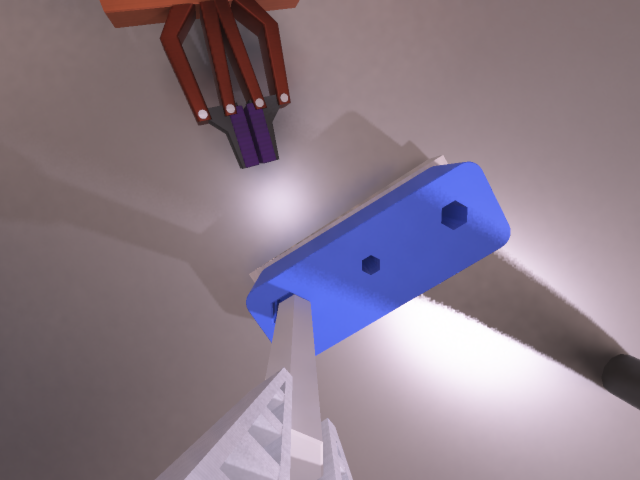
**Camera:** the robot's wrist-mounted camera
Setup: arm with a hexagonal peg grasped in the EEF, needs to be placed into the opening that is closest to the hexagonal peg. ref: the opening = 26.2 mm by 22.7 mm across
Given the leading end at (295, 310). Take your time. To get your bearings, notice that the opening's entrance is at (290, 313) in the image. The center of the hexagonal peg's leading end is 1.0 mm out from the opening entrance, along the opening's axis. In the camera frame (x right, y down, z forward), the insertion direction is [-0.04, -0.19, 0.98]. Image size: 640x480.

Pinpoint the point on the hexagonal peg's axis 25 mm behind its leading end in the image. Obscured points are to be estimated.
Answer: (294, 329)

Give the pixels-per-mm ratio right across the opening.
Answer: 1.6

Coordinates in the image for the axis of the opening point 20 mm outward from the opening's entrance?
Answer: (288, 328)

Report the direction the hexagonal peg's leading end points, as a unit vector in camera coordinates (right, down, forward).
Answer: [-0.08, -0.17, 0.98]

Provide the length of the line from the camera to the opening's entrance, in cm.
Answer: 19.7 cm

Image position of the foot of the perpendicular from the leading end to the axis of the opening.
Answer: (290, 313)

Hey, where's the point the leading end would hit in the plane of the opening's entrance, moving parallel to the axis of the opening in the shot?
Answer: (295, 310)

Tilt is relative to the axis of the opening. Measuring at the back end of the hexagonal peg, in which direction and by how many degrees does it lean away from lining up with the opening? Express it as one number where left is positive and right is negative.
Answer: -2°

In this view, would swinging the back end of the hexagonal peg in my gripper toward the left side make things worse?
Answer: No

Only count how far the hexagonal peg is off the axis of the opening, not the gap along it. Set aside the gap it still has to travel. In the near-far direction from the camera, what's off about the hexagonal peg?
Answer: It's too near the camera.

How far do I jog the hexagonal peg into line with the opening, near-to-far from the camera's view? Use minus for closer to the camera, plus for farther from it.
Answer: +2.2 mm

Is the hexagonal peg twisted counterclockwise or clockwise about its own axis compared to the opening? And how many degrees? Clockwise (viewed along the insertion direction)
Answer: 1 deg clockwise
